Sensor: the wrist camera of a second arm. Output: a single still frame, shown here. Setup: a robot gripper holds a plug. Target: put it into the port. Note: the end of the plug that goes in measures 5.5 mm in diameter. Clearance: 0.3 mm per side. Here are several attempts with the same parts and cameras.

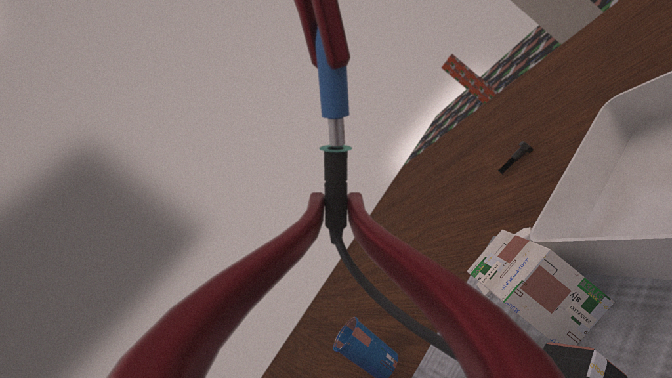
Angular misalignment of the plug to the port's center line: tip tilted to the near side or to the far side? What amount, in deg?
Far side, 3 degrees
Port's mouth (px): [335, 148]
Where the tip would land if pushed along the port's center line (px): [337, 149]
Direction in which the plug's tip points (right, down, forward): [0.07, 0.92, 0.38]

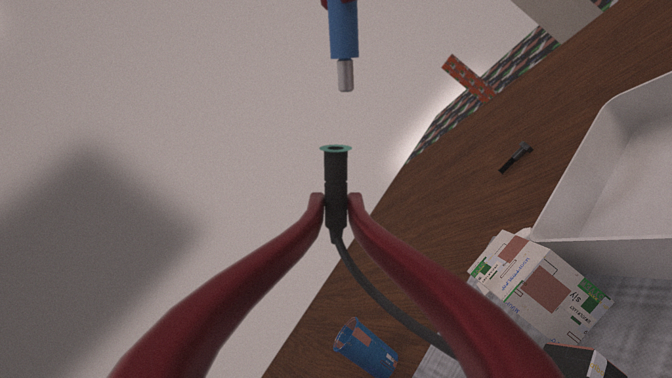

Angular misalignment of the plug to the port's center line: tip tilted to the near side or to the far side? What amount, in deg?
Far side, 2 degrees
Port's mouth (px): [335, 148]
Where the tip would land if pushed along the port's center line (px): [346, 147]
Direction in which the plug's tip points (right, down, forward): [0.06, 0.93, 0.36]

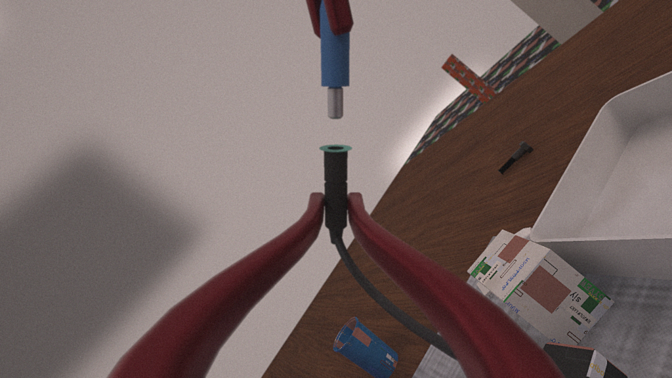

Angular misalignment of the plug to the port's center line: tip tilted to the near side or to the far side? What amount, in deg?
0 degrees
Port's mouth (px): [335, 148]
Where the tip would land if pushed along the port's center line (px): [335, 148]
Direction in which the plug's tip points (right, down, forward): [0.01, 0.94, 0.33]

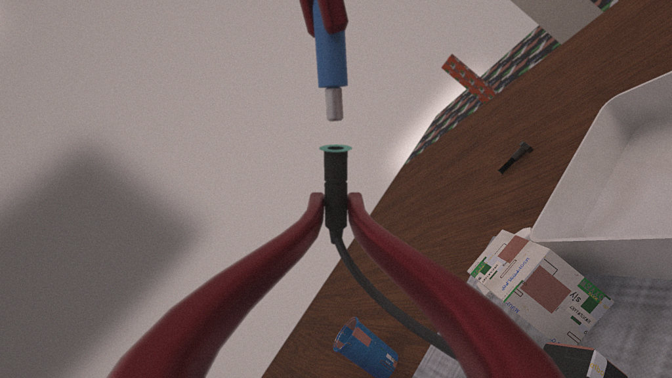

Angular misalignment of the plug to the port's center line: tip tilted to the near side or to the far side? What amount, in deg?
Near side, 8 degrees
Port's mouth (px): [335, 148]
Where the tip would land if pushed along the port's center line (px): [335, 153]
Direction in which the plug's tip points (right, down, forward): [0.06, 0.98, 0.20]

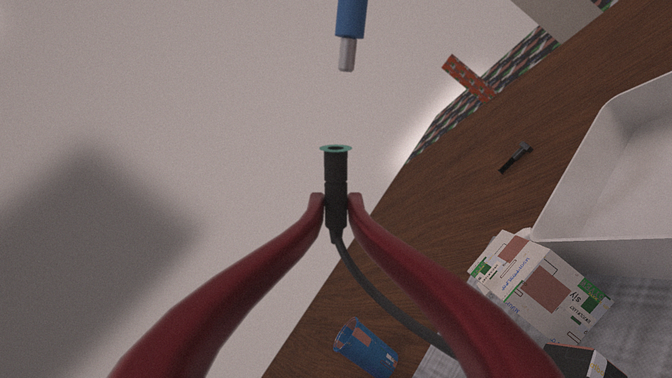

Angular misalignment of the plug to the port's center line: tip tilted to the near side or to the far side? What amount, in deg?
Near side, 3 degrees
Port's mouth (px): [335, 148]
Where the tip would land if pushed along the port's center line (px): [345, 148]
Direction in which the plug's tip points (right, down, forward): [-0.10, 0.96, 0.28]

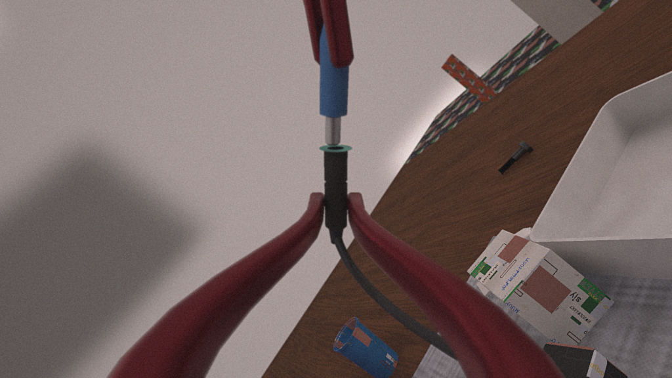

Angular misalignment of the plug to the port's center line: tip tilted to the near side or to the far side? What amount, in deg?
Far side, 6 degrees
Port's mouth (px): [335, 148]
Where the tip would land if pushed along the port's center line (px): [332, 148]
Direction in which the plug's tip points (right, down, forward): [-0.03, 0.91, 0.42]

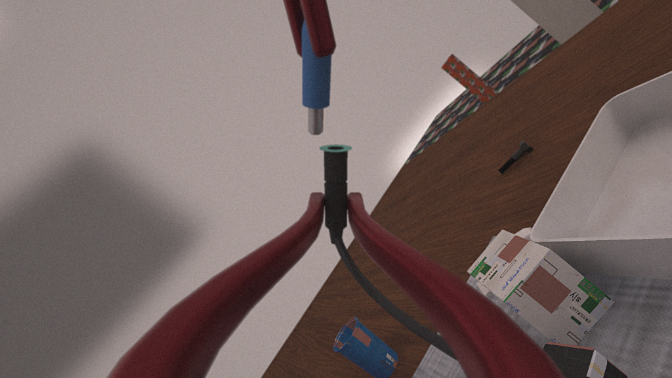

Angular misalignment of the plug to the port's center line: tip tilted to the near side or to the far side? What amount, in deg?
Far side, 13 degrees
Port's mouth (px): [335, 148]
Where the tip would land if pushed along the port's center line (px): [315, 146]
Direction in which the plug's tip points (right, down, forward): [-0.05, 0.84, 0.54]

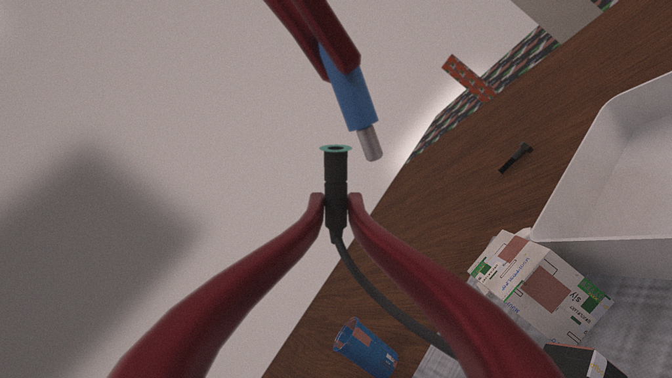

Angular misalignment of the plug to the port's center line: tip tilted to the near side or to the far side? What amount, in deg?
Near side, 3 degrees
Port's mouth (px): [335, 148]
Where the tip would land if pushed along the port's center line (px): [375, 161]
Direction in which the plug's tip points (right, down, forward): [0.36, 0.90, 0.24]
